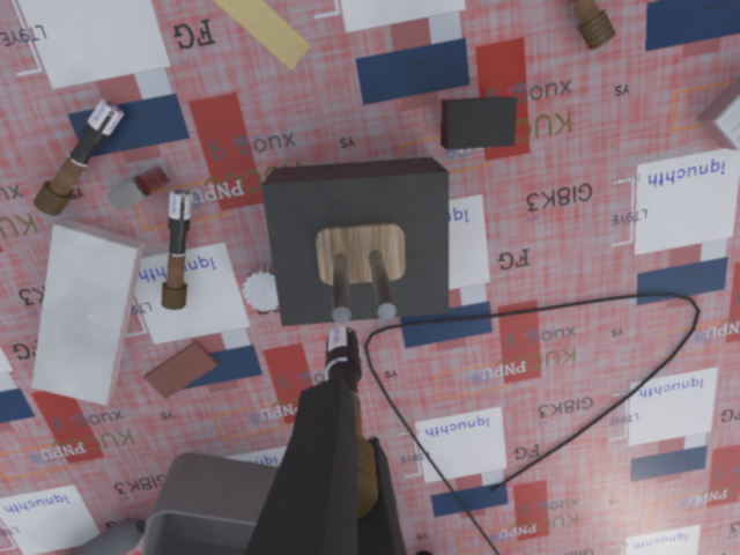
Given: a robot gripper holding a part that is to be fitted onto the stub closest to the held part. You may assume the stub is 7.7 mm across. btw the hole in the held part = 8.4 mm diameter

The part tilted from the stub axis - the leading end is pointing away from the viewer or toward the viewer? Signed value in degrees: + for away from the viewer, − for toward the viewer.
0
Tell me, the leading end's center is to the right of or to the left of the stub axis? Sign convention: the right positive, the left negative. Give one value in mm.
+0.3
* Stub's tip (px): (341, 315)
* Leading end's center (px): (342, 340)
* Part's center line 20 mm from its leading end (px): (343, 370)
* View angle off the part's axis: 29 degrees
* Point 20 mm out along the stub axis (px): (341, 339)
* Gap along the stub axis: 21.5 mm
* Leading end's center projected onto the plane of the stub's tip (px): (342, 315)
